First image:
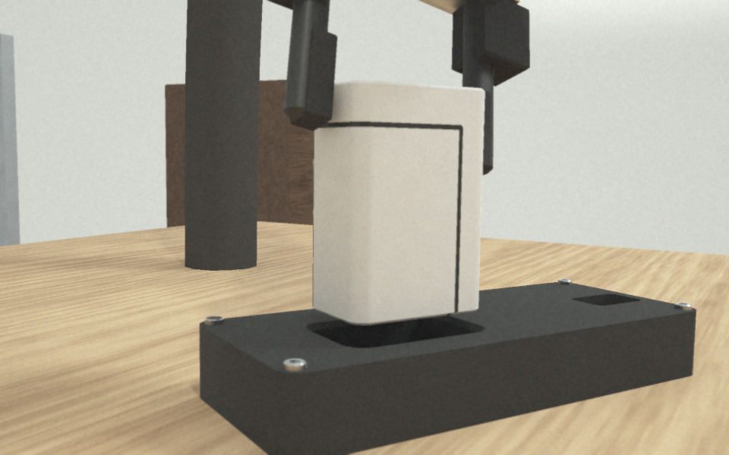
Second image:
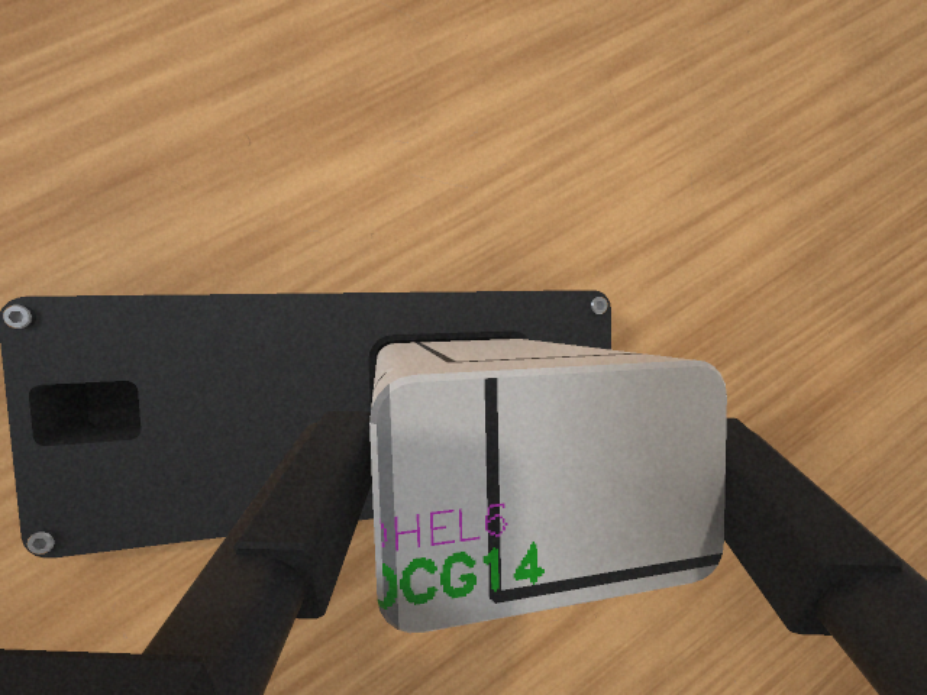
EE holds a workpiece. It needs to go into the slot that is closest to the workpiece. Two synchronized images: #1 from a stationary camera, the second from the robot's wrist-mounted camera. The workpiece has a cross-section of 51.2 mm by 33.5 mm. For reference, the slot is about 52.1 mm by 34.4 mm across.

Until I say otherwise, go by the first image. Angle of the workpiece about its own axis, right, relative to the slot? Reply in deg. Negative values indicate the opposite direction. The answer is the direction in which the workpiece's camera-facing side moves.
0
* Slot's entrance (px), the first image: (395, 327)
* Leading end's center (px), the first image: (395, 309)
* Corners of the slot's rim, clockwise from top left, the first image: (304, 325), (426, 310), (486, 329), (356, 348)
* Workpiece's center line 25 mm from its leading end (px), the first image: (396, 236)
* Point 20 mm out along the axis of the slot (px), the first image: (396, 269)
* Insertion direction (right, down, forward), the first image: [-0.01, 0.99, 0.10]
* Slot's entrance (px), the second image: (456, 390)
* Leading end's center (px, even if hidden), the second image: (460, 393)
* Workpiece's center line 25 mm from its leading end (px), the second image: (478, 410)
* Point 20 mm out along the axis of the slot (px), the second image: (469, 401)
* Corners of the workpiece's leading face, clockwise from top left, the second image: (378, 346), (532, 340), (534, 435), (382, 449)
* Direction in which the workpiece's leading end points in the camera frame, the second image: [-0.20, -0.06, 0.98]
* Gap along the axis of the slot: 6.4 mm
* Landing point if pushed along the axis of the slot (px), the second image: (456, 389)
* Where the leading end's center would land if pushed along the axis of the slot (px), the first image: (395, 327)
